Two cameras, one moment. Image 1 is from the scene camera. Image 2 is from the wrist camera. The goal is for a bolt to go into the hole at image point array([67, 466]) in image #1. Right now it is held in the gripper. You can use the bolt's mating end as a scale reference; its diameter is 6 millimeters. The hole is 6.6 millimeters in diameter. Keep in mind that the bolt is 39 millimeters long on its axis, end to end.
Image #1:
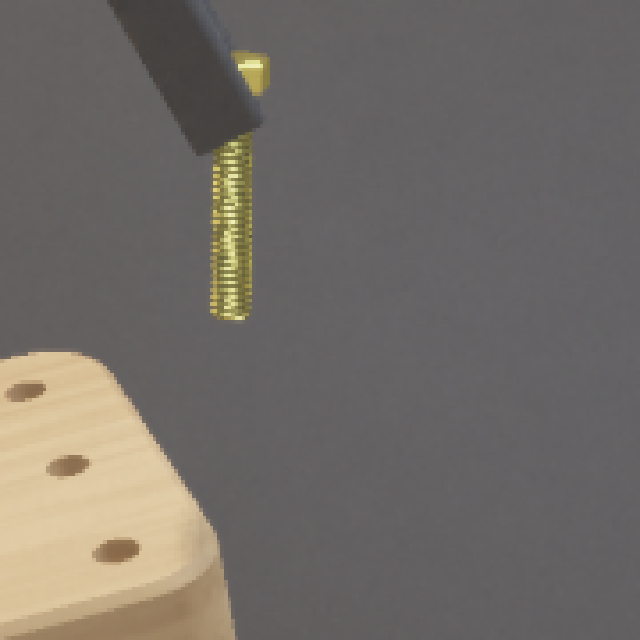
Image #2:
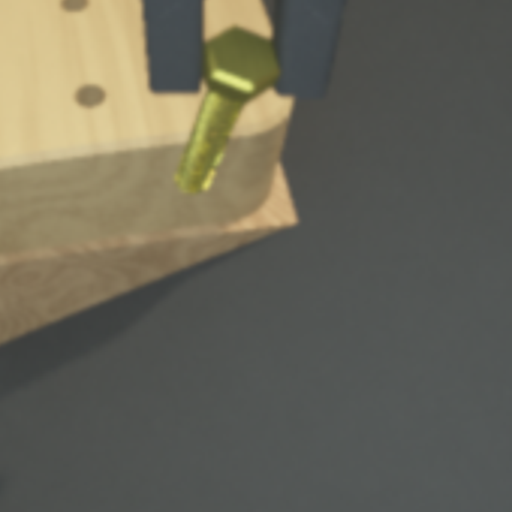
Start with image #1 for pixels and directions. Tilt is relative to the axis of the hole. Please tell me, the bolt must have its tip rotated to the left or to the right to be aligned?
To the right.

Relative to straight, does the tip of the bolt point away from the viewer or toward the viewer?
toward

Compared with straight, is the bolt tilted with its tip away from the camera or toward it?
It's tilted with its tip toward the camera.

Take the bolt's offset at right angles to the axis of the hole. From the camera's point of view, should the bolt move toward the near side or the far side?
Toward the near side.

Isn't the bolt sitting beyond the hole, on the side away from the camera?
Yes
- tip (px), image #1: (231, 315)
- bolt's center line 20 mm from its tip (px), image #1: (232, 184)
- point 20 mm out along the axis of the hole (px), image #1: (43, 343)
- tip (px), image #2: (191, 179)
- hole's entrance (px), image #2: (89, 95)
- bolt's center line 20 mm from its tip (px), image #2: (214, 123)
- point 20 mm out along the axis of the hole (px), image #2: (84, 24)
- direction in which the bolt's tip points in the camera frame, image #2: [-0.15, 0.20, 0.97]
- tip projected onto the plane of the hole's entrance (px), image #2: (188, 210)
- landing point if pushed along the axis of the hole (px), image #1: (241, 373)

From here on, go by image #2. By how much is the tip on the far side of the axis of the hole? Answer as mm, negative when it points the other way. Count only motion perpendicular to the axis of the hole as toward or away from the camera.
-28.3

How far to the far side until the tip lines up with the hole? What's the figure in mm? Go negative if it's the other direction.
28.3
